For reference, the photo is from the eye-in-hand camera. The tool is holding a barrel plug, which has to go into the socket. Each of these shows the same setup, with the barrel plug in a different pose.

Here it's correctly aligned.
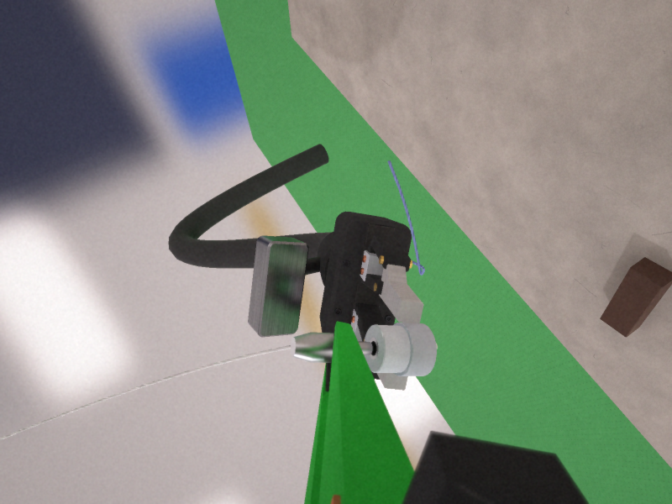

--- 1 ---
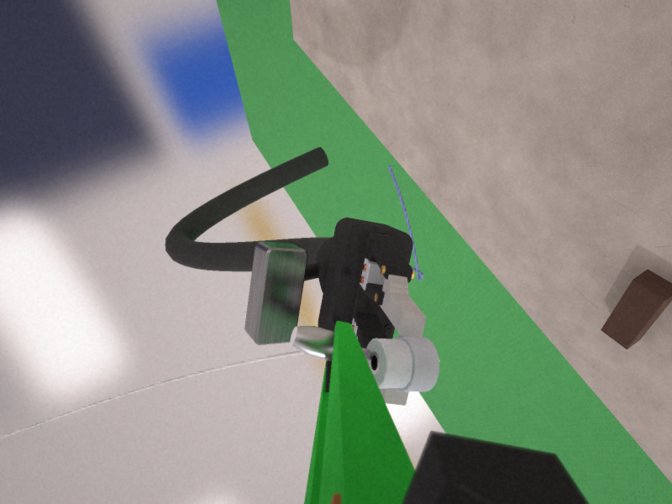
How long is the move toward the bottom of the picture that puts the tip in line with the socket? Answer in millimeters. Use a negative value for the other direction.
2.6
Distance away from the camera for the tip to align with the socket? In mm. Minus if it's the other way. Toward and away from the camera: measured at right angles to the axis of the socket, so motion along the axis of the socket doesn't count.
-3.4
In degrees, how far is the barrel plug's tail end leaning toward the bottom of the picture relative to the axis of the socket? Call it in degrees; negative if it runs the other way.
-12
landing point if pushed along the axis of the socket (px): (370, 356)

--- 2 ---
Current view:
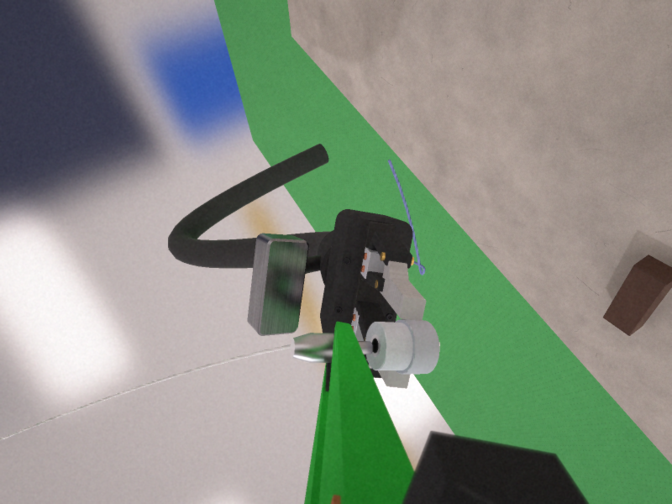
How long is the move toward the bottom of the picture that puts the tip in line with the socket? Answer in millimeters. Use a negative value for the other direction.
-0.8
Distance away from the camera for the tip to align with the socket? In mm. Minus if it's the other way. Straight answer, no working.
-2.8
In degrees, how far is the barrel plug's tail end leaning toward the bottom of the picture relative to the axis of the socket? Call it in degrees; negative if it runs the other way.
1
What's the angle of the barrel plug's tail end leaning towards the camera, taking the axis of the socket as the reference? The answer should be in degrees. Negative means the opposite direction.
-2
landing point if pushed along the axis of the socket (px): (372, 347)

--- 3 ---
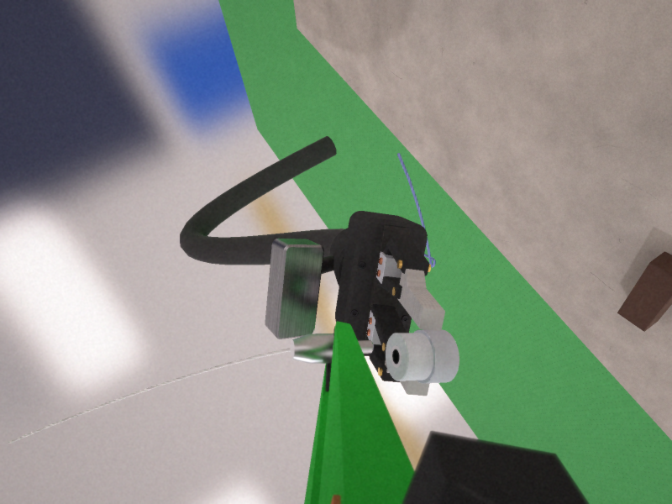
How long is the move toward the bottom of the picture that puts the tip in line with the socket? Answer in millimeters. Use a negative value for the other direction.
4.3
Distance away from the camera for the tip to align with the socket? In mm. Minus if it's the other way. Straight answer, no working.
-1.1
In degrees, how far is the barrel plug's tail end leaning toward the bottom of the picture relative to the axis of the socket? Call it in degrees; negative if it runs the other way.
1
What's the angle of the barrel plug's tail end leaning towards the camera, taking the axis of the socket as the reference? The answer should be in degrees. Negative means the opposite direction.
-1
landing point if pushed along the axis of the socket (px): (394, 346)

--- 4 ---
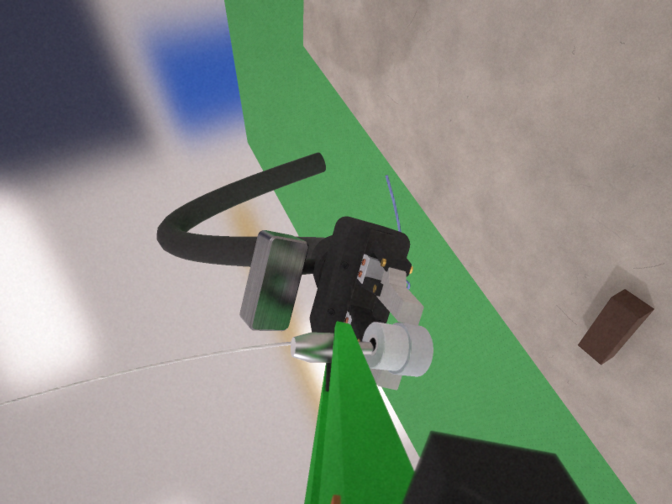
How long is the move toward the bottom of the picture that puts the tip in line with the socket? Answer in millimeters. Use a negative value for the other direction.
-1.6
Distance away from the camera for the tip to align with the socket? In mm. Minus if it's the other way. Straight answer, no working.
3.2
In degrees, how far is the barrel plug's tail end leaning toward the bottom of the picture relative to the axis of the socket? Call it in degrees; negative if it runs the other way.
6
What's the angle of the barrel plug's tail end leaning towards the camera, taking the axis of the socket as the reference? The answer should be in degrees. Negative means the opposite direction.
-4
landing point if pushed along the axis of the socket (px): (375, 349)
